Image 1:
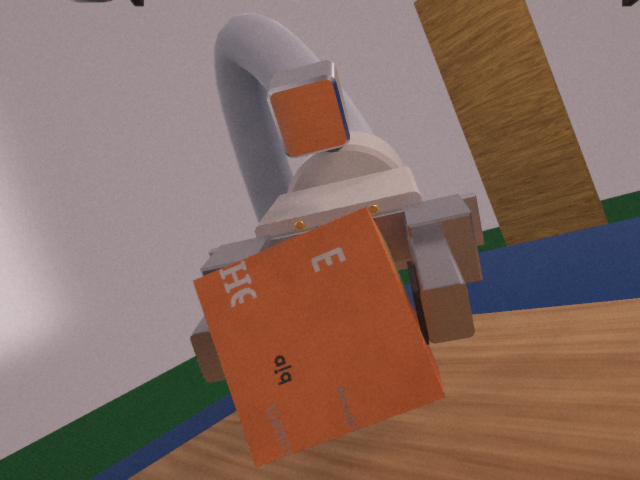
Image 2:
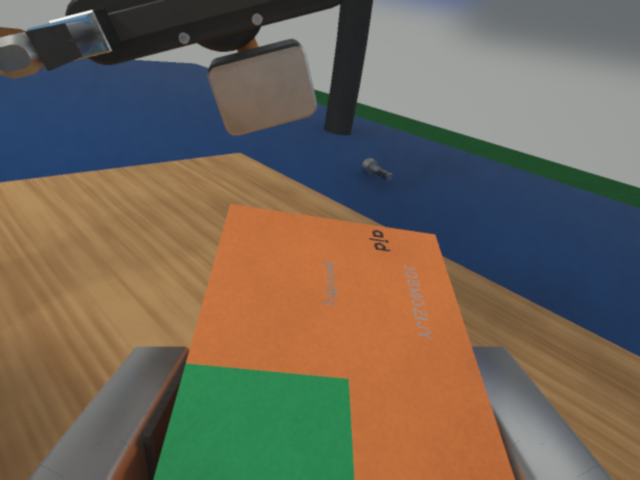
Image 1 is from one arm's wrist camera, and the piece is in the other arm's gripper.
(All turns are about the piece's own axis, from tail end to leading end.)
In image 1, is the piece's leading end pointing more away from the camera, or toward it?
toward

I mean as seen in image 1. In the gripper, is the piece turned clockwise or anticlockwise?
anticlockwise

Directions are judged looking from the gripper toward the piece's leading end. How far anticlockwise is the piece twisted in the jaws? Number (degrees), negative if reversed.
-11.0

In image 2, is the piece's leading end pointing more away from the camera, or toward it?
away
